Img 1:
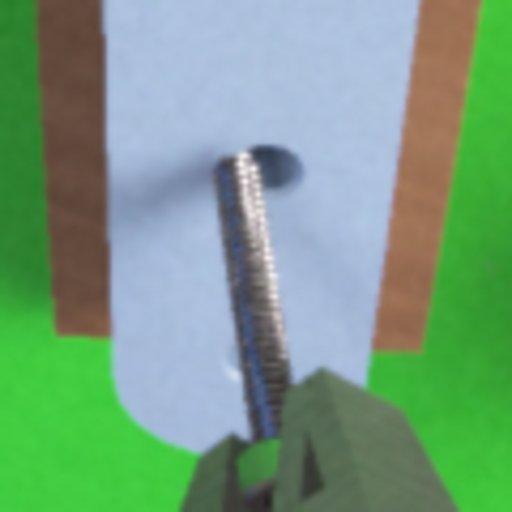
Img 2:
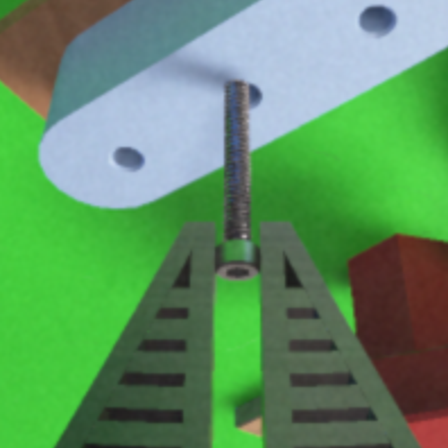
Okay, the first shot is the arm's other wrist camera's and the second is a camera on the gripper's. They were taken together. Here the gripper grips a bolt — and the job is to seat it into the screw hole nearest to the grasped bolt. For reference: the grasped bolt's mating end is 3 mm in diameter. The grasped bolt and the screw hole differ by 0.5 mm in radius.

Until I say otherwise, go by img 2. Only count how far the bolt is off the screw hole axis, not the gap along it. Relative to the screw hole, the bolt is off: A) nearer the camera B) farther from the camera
A

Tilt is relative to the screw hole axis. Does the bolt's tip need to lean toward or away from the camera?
It needs to lean away from the camera.

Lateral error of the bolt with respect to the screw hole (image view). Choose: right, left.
Left

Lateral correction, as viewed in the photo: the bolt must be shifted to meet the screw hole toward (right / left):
Right
